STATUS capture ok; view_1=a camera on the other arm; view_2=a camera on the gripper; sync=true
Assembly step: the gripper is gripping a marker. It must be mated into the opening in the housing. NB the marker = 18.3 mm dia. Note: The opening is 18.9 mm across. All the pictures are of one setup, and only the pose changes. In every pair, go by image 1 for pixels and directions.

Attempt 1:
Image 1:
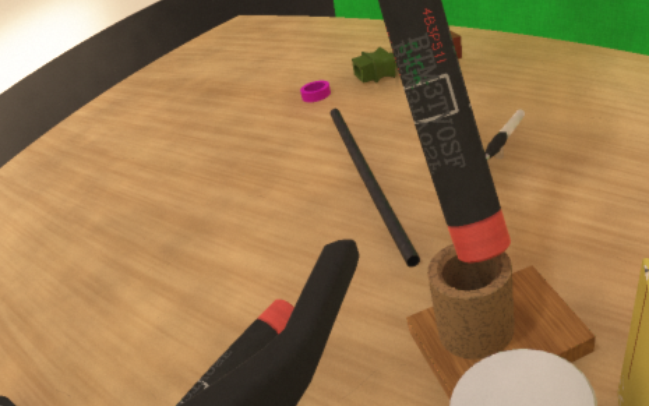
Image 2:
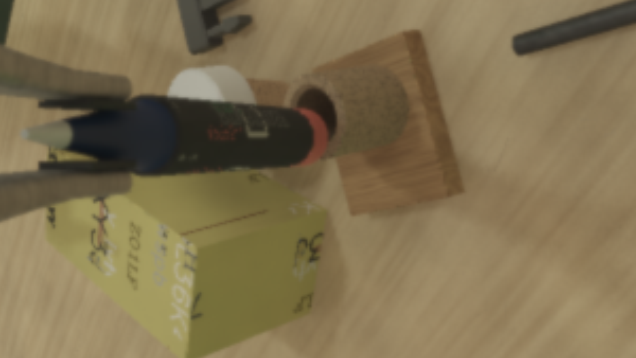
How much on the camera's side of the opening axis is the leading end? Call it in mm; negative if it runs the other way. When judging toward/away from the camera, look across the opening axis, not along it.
-1
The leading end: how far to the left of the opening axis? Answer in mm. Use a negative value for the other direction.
-6
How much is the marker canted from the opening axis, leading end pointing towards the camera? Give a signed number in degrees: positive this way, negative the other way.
22
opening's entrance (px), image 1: [469, 267]

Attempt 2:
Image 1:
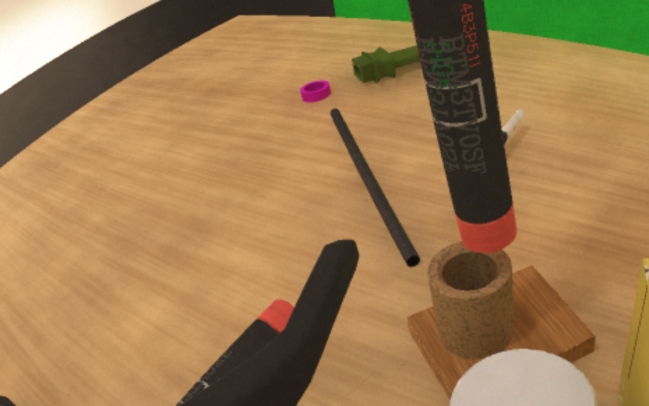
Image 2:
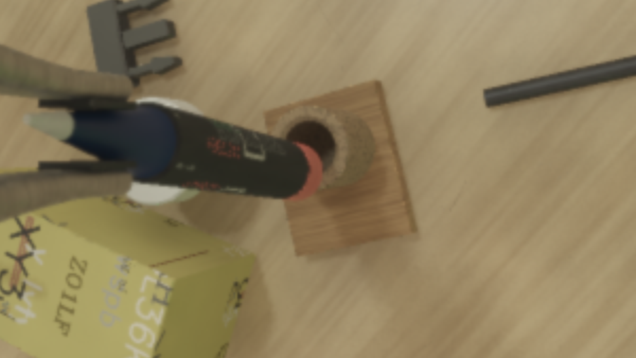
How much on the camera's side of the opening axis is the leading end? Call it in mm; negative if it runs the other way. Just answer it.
-2
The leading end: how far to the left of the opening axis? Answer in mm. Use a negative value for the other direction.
-7
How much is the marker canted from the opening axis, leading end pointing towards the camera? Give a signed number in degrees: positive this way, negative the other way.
-1
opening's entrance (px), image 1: [469, 267]

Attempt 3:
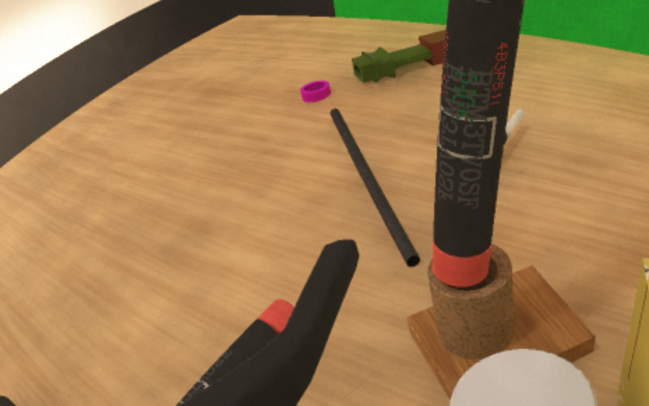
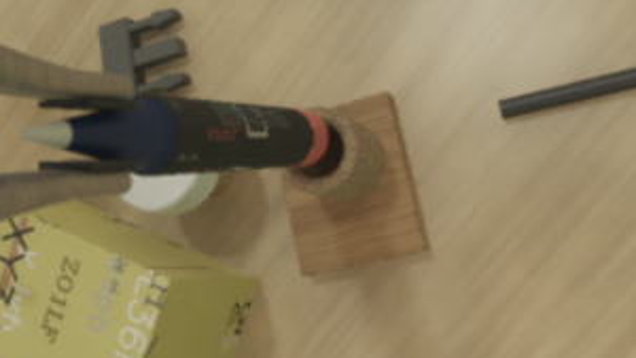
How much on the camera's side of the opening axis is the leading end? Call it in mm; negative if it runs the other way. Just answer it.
4
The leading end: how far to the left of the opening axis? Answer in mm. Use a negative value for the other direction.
3
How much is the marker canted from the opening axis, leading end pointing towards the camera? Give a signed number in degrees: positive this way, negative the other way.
1
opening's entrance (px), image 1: [469, 267]

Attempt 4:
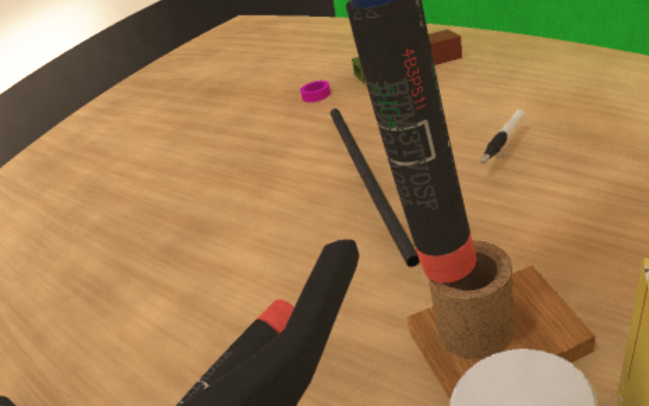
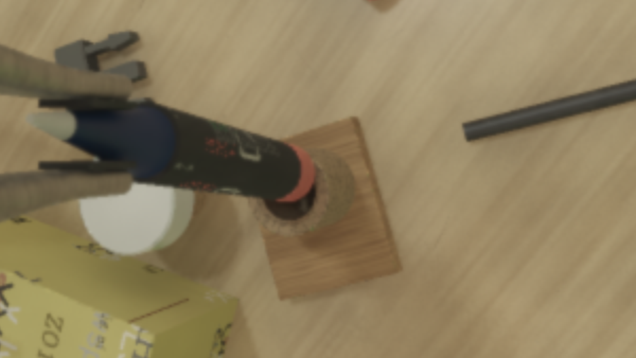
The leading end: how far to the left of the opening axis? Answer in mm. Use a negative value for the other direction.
6
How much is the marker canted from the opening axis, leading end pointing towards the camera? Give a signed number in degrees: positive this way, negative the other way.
-1
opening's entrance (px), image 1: [469, 267]

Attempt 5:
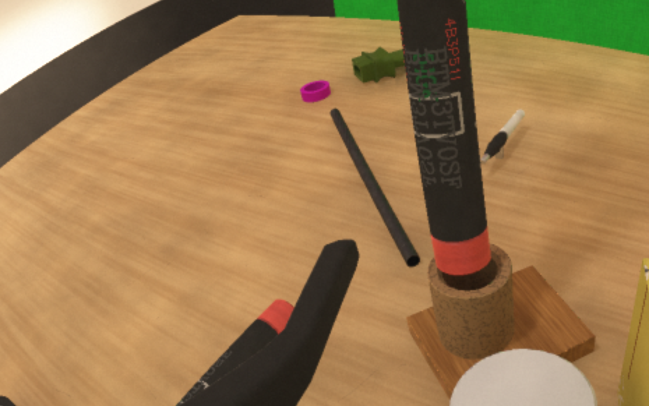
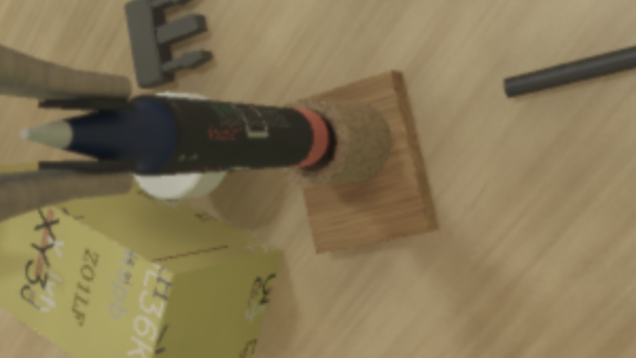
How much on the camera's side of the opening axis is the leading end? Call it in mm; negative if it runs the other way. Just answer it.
1
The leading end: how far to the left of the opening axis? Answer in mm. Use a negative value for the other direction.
2
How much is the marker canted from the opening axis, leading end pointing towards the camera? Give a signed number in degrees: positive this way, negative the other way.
9
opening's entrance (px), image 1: [469, 267]

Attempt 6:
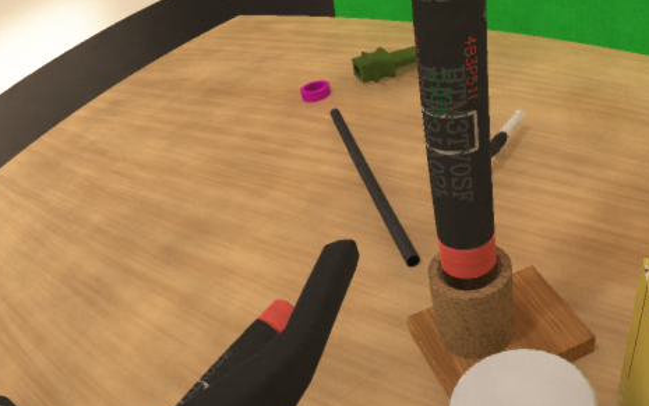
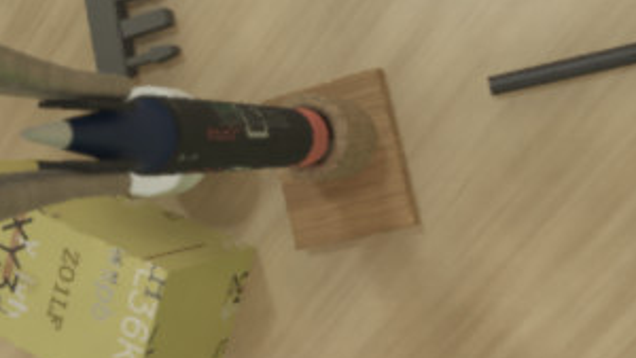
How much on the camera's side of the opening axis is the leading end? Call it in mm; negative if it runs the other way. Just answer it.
0
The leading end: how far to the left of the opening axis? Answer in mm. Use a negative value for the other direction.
0
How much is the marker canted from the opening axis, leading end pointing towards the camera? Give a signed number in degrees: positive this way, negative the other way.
0
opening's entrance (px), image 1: [469, 267]
